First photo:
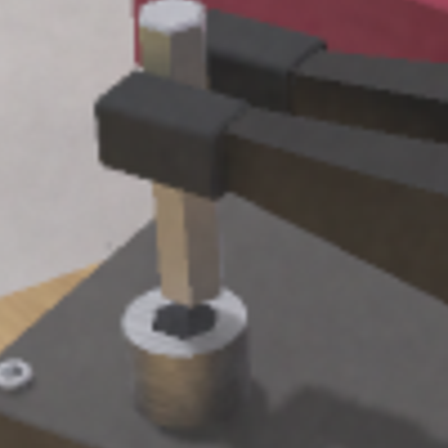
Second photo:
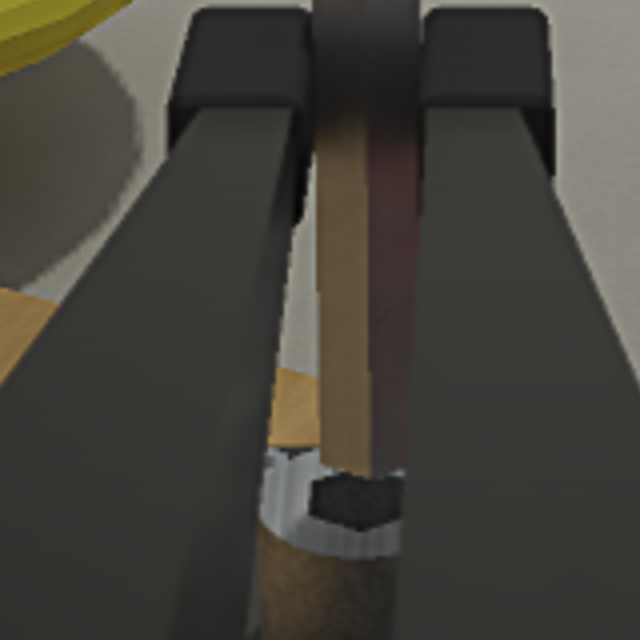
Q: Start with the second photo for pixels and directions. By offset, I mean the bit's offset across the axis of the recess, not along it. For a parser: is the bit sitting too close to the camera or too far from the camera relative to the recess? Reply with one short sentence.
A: It is too close to the camera.
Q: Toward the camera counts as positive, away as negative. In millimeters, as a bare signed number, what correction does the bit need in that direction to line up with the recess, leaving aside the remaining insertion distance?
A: -1
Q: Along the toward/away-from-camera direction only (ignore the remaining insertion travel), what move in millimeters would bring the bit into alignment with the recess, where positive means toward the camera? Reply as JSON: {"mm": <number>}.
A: {"mm": -1}
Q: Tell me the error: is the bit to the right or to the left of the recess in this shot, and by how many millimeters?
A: To the right, 1 millimeter
